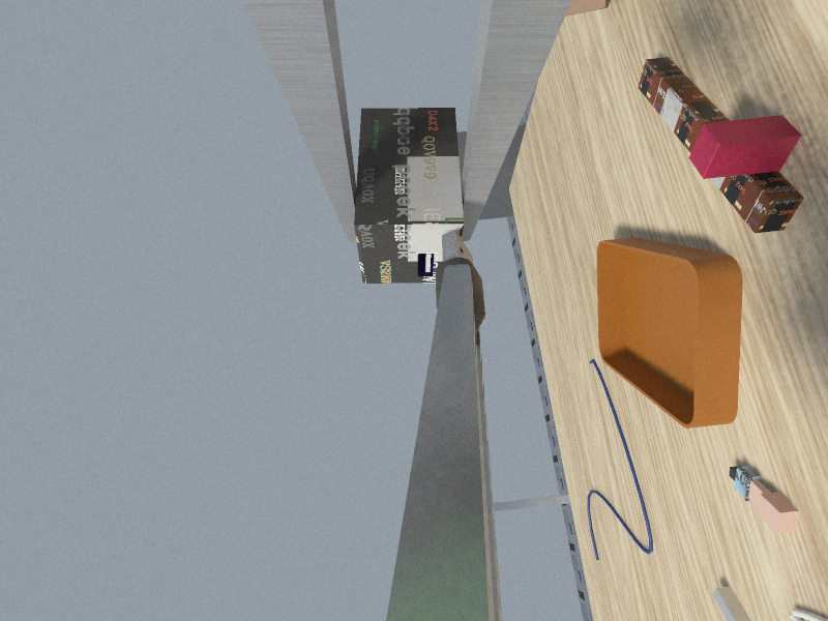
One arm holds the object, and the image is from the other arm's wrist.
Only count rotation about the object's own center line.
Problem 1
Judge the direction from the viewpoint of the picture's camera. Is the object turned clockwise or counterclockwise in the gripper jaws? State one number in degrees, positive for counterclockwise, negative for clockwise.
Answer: +18
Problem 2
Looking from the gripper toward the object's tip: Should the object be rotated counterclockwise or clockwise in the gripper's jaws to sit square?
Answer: Clockwise
